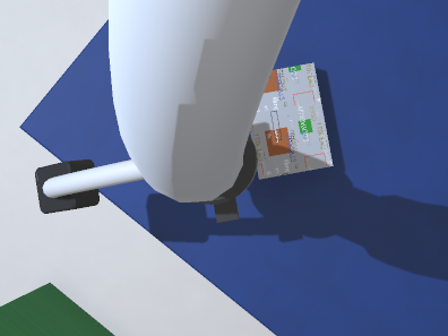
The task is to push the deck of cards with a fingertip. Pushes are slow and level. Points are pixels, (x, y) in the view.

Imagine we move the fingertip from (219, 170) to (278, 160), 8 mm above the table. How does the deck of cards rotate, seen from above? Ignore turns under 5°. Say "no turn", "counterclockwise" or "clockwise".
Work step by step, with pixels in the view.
In the view, it goes mostly right.
The center of mass is at (286, 121).
The push's line passes below the center of mass.
Pushing right, below the center of mass, turns it counterclockwise.
Answer: counterclockwise
